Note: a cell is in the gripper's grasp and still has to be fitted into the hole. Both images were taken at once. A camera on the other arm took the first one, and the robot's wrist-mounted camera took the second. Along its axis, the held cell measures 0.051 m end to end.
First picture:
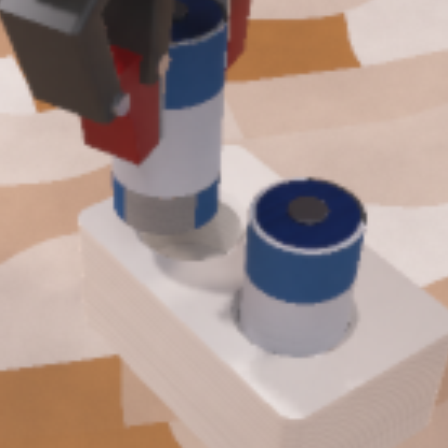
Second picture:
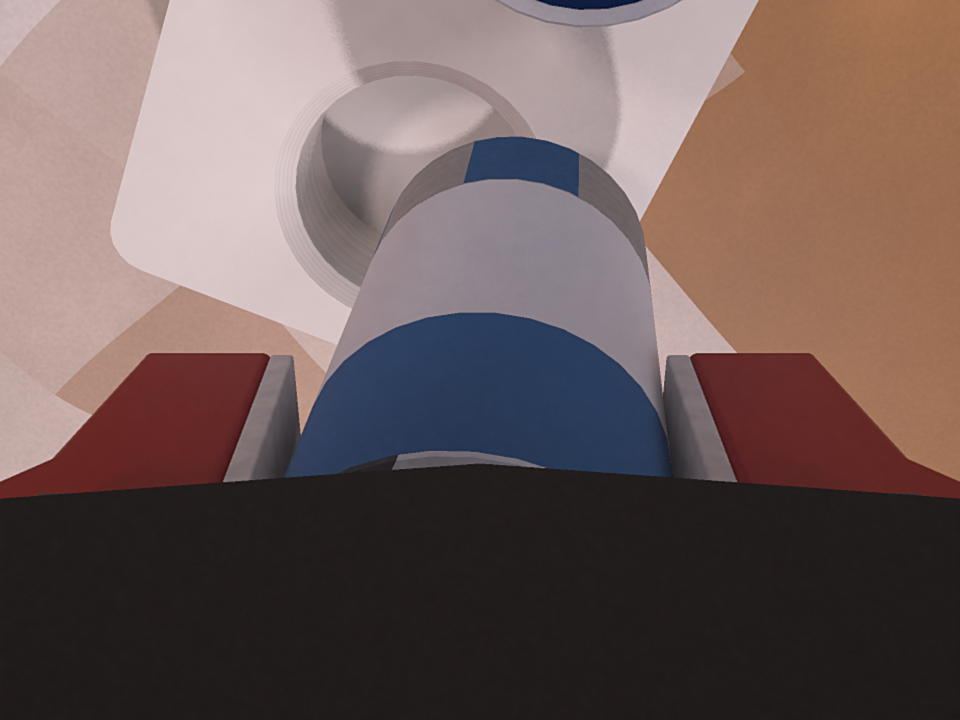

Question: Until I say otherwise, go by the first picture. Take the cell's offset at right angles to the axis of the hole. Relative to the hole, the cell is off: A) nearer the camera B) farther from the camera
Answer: A

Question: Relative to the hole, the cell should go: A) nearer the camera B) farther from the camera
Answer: B

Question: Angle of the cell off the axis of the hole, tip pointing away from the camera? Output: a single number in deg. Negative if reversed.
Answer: -4

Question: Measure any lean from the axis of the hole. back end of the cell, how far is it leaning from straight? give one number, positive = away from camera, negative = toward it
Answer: +4°

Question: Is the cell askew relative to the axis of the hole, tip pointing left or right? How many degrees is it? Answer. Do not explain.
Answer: 0°

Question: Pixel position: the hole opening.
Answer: (191, 221)

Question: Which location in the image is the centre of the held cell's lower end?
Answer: (165, 203)

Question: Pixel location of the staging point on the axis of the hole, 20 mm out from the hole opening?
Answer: (193, 159)

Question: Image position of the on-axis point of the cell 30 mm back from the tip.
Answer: (166, 96)

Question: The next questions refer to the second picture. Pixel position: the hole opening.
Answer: (412, 201)

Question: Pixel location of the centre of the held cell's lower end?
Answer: (513, 261)

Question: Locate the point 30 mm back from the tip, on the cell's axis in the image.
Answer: (490, 436)

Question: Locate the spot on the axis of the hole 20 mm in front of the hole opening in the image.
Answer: (393, 277)

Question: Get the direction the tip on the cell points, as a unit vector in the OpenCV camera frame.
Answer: [0.09, -0.52, 0.85]

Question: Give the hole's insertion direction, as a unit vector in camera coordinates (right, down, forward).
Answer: [0.03, -0.49, 0.87]

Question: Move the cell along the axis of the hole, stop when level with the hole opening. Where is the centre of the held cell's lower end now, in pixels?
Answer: (514, 212)

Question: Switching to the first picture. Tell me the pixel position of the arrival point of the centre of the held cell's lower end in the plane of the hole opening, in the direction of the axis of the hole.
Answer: (165, 244)

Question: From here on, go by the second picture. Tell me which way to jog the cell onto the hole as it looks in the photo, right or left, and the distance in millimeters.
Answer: Left, 11.2 millimeters

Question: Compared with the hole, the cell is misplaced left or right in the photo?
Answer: Right
